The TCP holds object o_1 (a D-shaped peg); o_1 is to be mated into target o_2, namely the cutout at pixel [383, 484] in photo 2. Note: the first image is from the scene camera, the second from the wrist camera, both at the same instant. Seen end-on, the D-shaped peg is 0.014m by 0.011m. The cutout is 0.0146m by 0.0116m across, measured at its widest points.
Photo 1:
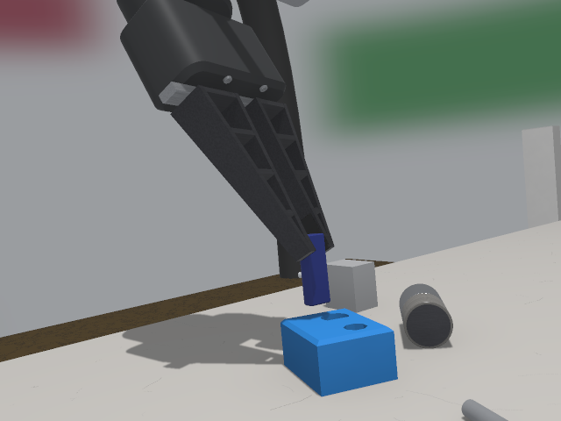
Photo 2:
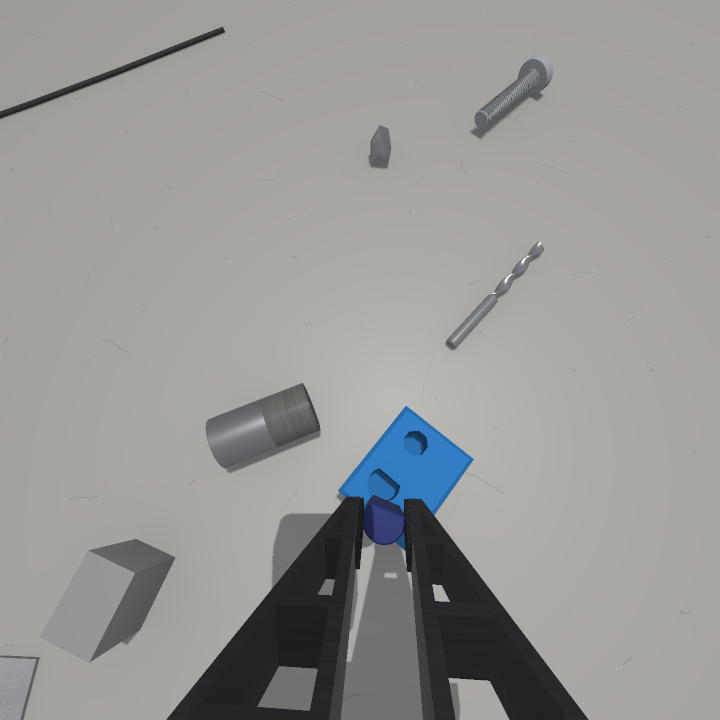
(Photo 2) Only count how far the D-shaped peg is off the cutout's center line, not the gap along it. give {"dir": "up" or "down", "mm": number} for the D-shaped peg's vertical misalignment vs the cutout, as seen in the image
{"dir": "down", "mm": 9.9}
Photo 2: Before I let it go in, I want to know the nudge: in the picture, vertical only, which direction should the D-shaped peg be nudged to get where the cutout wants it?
Up
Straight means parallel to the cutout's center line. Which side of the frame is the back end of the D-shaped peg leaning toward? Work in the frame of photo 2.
Left
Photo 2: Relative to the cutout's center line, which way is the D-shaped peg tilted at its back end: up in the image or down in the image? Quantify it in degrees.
down, 2.2 deg
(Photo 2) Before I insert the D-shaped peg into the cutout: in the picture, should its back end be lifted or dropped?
Lifted
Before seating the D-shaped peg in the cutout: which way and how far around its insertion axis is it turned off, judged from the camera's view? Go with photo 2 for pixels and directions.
counterclockwise 17.7°
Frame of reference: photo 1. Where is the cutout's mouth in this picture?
(334, 316)
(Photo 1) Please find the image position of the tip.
(317, 303)
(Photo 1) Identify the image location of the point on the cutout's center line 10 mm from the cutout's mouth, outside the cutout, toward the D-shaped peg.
(333, 297)
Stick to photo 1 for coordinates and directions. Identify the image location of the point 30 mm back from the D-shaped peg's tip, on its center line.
(311, 247)
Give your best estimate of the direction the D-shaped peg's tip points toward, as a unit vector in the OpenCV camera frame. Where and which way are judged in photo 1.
[0.10, 0.99, 0.00]
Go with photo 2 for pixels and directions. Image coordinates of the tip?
(383, 509)
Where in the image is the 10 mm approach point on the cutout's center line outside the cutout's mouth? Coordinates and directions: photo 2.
(384, 484)
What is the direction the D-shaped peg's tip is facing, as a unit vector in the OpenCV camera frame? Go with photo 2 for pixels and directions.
[0.05, 0.29, 0.96]
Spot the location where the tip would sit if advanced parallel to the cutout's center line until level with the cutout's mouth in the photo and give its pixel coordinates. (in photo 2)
(382, 508)
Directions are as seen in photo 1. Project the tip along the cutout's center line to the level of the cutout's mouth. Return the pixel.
(318, 315)
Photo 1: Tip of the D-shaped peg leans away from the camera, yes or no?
No
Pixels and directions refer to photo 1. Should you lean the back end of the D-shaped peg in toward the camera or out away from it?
toward
